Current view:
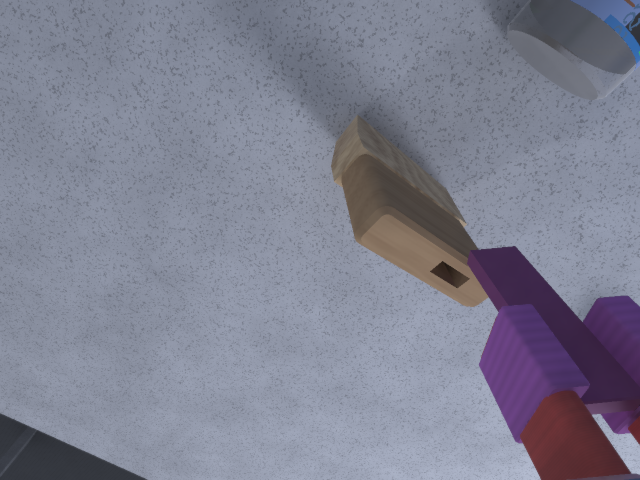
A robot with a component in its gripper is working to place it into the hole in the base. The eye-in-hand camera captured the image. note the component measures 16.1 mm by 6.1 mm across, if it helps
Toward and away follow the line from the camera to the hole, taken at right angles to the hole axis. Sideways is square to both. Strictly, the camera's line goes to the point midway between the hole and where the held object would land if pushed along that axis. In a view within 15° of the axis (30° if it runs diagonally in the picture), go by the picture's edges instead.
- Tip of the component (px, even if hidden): x=490, y=254
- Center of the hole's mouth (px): x=450, y=275
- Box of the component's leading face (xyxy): [467, 246, 513, 261]
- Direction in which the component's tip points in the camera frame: [-0.07, -0.59, 0.81]
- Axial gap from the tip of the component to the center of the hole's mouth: 2.4 mm
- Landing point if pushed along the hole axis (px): x=487, y=250
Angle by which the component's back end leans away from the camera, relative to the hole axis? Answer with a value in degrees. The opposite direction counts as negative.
-1
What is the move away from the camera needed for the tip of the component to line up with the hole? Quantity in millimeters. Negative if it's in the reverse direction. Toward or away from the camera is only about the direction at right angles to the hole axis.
3.1
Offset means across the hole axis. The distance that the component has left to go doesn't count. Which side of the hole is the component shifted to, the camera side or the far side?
The camera side, 3.1 mm.
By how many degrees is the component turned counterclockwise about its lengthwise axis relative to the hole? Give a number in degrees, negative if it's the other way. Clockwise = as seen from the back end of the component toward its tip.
41
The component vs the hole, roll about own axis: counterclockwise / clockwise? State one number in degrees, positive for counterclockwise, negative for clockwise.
41
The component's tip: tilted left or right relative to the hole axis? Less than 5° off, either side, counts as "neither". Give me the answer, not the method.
neither
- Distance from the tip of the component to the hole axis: 16.1 mm
